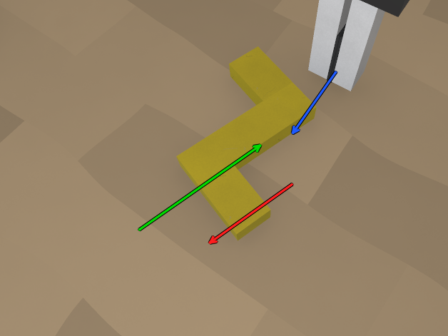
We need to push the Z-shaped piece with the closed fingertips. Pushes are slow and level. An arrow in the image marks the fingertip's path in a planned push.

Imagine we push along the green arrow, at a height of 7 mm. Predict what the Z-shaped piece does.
It slides, and turns counterclockwise by about 20° (seen from above).

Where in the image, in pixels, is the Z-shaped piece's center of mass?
(248, 136)
